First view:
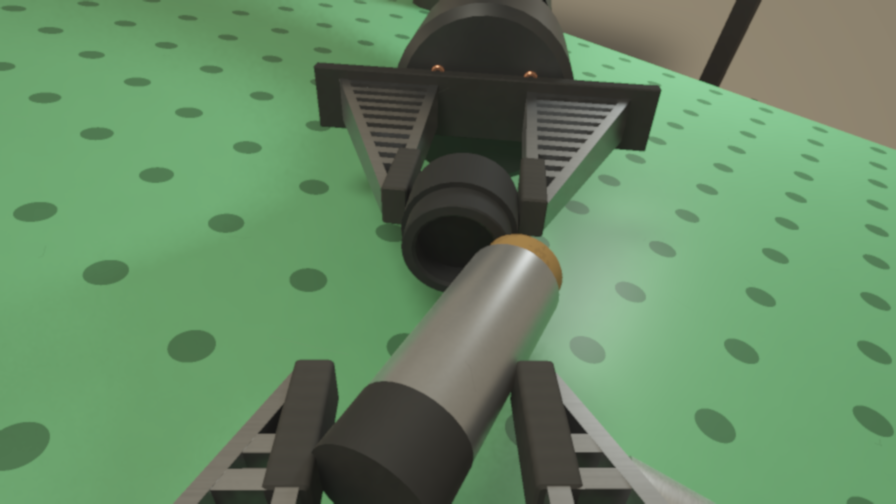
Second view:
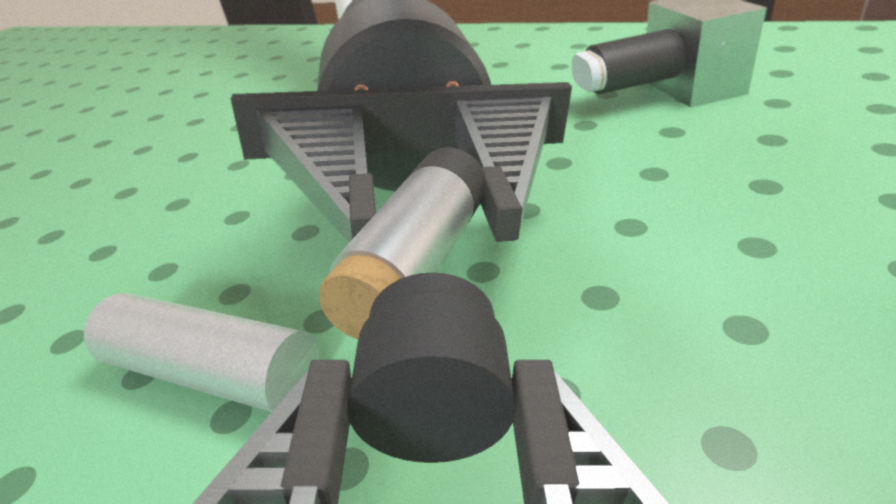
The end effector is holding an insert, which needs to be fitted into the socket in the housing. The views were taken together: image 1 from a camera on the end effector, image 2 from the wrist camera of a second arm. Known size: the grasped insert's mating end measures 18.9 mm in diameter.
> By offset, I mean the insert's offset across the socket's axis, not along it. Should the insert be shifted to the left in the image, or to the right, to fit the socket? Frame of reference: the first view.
It should be shifted to the left.

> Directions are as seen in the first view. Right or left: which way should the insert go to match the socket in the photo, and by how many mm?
Left, 16 mm

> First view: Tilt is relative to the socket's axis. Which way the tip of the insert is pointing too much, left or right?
It points too much to the right.
